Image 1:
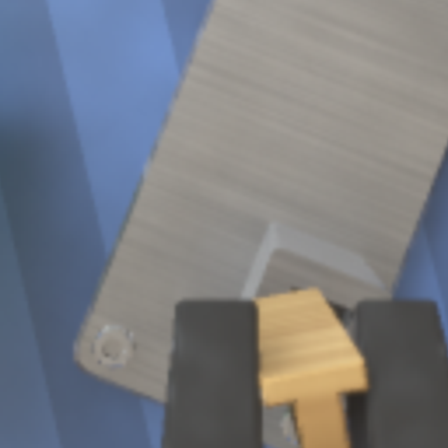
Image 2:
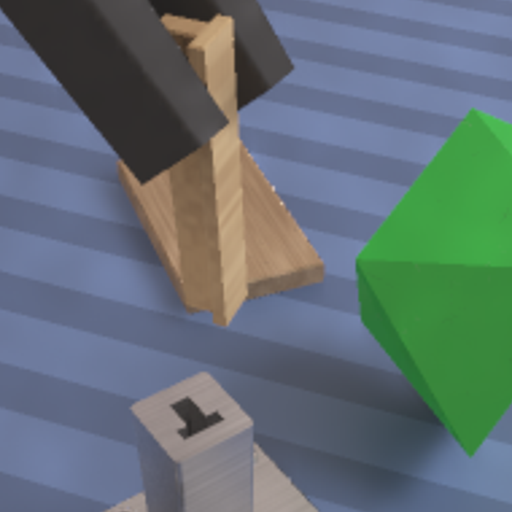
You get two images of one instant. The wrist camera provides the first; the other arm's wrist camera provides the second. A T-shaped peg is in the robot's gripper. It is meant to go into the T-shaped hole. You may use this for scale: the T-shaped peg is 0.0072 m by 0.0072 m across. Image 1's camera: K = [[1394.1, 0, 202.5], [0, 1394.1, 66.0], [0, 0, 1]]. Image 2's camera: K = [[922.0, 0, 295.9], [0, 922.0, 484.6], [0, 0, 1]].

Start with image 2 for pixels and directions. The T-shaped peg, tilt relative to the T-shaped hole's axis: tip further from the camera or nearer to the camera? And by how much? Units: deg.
further, 1°
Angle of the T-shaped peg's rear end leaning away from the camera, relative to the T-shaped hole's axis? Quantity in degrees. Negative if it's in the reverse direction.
-1
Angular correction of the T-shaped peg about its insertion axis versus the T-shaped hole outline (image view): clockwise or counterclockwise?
clockwise
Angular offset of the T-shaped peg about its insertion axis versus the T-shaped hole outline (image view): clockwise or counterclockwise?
counterclockwise
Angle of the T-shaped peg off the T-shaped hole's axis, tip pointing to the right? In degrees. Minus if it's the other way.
2
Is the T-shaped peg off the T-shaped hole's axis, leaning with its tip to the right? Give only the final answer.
yes
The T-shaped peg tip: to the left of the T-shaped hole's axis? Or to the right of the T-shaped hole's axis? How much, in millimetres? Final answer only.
right, 4.3 mm
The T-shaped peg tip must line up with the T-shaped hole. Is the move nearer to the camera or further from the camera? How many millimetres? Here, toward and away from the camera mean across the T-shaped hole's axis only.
nearer, 0.6 mm
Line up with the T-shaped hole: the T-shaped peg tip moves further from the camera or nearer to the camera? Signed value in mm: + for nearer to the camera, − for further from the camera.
0.6
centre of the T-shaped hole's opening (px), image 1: (311, 329)
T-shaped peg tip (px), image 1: (287, 331)
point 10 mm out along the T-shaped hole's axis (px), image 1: (315, 343)
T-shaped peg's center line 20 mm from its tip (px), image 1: (301, 370)
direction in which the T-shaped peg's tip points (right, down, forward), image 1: [0.00, 0.03, 1.00]
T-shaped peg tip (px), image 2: (213, 305)
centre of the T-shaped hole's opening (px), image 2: (191, 415)
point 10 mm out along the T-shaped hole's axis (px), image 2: (188, 369)
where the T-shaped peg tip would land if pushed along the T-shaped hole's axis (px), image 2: (218, 410)
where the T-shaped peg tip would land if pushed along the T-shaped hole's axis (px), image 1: (282, 302)
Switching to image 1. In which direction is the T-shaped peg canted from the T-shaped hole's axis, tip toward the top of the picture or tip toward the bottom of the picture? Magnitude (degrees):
up, 1°
